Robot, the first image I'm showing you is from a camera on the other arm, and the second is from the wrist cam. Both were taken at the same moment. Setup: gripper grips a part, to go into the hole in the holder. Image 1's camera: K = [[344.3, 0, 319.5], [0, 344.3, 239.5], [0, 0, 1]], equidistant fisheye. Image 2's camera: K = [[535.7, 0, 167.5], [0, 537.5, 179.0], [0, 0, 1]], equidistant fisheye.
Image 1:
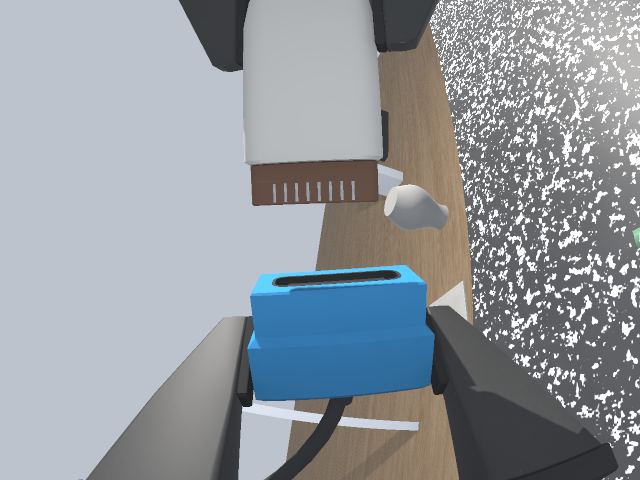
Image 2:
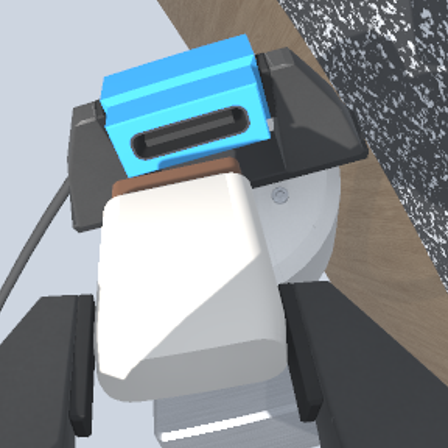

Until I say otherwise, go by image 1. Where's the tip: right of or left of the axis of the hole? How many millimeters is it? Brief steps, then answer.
Tip at (315, 203), hole at (336, 278)
Gap along the axis ≈ 15.3 mm
Pushed straight in, it lands at (319, 278)
Its miss has a component of 17.4 px left
Scale that way ≈ 4.97 px/mm
Offset = 17.4 / 4.97 = 3.5 mm
=> 3.5 mm left
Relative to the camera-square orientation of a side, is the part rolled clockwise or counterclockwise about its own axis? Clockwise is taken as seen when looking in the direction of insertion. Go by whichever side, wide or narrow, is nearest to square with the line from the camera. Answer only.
Clockwise
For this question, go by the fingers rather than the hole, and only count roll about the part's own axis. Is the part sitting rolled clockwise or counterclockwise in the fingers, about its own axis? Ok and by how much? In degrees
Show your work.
Across its tip, its midline runs from (253, 205) to (378, 201)
Square in the fingers, that would run from (257, 204) to (378, 201)
So it's rolled about 12° counterclockwise
=> 12° counterclockwise
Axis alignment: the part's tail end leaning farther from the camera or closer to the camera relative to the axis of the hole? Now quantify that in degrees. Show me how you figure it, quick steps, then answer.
Tip at (315, 203)
30 mm back along its center line: (310, 55)
If it were straight, that would be at (306, 54)
The difference has a component of 1.4 px farther from the camera
At about 1.72 px/mm, that's 1.4 / 1.72 = 0.8 mm
Its tail end leans asin(0.8 / 30) = 2° that way, so its tip points closer to the camera
=> 2° farther
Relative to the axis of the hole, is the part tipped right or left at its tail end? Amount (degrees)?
1° right
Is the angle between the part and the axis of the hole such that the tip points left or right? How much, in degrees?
1° left
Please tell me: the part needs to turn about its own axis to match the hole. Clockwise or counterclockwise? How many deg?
5° counterclockwise
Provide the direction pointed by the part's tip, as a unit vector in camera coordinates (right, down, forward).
[0.03, 0.99, 0.14]
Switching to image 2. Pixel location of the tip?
(176, 180)
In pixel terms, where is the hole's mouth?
(189, 133)
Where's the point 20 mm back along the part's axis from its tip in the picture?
(182, 252)
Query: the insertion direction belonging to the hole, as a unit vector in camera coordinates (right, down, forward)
[-0.03, -0.60, 0.80]
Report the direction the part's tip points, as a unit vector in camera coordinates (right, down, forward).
[-0.04, -0.58, 0.81]
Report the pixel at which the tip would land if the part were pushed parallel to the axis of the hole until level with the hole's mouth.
(173, 136)
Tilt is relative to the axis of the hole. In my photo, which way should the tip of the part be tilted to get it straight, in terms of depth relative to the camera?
Toward the camera
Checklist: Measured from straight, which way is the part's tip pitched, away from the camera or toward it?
The tip is pitched 2° away from the camera.
